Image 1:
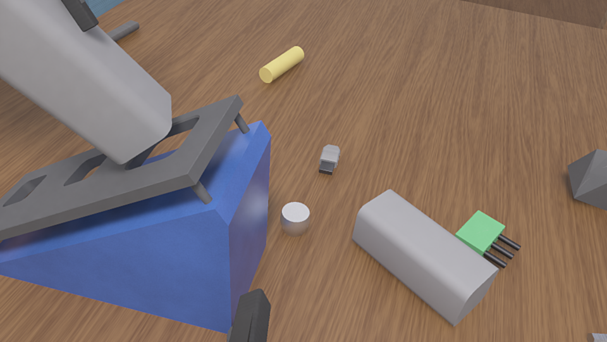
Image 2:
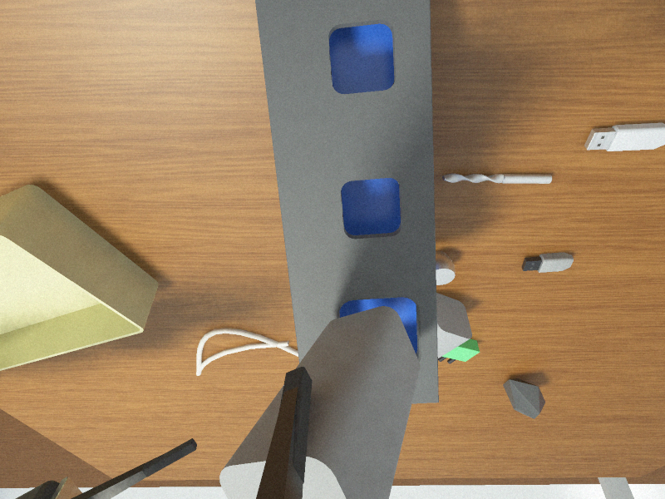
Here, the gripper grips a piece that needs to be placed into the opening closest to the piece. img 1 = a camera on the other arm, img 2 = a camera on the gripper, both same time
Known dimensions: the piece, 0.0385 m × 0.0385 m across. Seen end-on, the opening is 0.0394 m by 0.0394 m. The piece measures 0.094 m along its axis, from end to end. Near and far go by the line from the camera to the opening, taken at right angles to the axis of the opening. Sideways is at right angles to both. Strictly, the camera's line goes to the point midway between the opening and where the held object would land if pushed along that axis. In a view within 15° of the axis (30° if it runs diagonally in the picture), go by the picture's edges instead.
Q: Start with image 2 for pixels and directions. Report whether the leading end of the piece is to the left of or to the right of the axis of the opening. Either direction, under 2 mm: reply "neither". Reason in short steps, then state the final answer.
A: Tip at [372, 348], opening at [379, 335]
Gap along the axis ≈ 13.4 mm
Pushed straight in, it lands at [370, 335]
Its miss has a component of 8.6 px to the left
Scale that way ≈ 1.97 px/mm
Offset = 8.6 / 1.97 = 4.4 mm
=> Left

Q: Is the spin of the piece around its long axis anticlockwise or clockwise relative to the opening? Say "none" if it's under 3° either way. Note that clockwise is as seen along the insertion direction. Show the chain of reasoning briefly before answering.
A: Across its tip, its midline runs from [337, 356] to [409, 339]
Matched to the opening, that would run from [334, 345] to [412, 352]
So it's rolled about 20° anticlockwise
=> Anticlockwise

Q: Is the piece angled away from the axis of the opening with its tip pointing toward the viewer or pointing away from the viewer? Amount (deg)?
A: 0°

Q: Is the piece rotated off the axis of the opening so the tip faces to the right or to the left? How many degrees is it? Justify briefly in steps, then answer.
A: Tip at [372, 348]
50 mm back along its center line: [340, 416]
If it were straight, that would be at [377, 417]
The difference has a component of 37.3 px to the left
At about 2.71 px/mm, that's 37.3 / 2.71 = 13.8 mm
Its tail end leans asin(13.8 / 50) = 16° that way, so its tip points to the right
=> Right, 16°

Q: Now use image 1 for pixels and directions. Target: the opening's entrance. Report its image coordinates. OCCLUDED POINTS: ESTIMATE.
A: [162, 141]

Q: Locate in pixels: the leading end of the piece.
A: [143, 127]

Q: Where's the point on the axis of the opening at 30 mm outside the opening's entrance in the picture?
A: [129, 98]

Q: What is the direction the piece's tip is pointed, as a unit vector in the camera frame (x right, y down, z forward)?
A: [0.49, 0.54, 0.69]

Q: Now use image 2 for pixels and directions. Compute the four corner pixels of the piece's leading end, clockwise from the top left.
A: [321, 322], [393, 302], [425, 375], [352, 389]

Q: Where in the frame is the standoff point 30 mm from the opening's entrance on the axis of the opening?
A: [383, 367]

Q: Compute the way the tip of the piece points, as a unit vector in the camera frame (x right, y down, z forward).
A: [0.32, -0.30, 0.90]

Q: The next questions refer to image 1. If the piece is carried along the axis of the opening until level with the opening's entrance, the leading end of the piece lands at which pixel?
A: [158, 146]

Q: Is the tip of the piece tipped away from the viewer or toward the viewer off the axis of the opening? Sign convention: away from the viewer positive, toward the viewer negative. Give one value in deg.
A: 12

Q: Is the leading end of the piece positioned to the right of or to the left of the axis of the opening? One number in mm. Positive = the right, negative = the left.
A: -3.3
